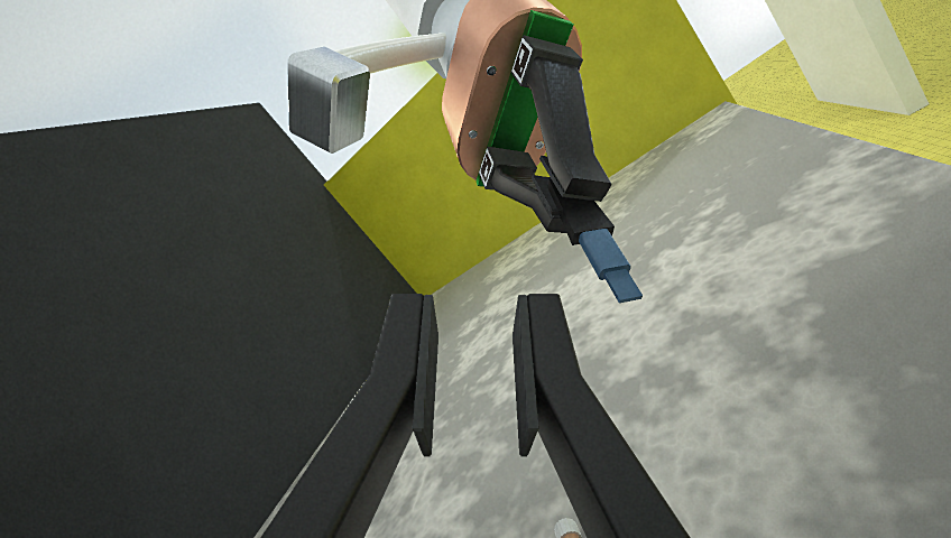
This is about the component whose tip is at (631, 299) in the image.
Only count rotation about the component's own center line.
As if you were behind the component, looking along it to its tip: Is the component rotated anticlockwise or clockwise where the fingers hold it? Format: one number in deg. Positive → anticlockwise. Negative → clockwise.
-18.2
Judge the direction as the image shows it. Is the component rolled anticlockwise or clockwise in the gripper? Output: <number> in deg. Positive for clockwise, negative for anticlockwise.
-18.2
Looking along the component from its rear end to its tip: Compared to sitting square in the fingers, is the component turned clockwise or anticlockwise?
Clockwise
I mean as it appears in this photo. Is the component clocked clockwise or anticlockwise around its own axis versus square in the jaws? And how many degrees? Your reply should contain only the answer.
18.2° anticlockwise
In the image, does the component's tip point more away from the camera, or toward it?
Toward
